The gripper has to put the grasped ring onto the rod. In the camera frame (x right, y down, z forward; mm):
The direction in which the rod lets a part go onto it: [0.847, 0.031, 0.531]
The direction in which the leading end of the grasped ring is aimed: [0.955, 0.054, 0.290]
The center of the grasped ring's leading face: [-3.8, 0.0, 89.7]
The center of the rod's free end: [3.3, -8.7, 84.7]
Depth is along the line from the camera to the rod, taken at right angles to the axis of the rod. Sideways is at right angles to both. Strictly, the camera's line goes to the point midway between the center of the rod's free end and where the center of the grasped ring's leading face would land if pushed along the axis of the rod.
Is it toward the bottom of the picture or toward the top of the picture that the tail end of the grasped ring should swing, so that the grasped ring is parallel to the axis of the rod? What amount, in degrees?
0°

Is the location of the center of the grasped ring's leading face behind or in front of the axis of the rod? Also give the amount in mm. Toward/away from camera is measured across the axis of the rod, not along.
behind, 7 mm

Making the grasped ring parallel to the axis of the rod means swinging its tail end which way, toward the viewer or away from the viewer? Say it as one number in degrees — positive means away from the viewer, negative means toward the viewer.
-15

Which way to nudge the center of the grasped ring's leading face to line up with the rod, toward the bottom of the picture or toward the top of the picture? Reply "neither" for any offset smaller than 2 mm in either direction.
up
